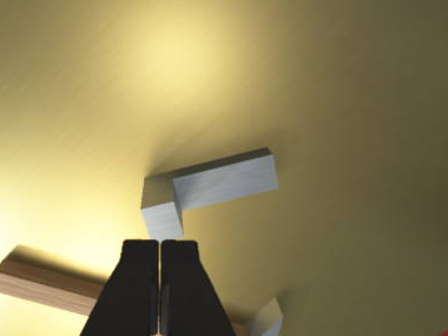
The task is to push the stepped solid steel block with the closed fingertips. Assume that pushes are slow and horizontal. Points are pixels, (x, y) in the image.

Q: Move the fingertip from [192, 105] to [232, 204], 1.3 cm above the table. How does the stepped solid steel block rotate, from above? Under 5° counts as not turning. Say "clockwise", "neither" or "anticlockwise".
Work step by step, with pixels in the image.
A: In the image, it goes mostly down.
The center of mass is at [194, 191].
The push's line passes right of the center of mass.
Pushing down, right of the center of mass, turns it clockwise.
Answer: clockwise
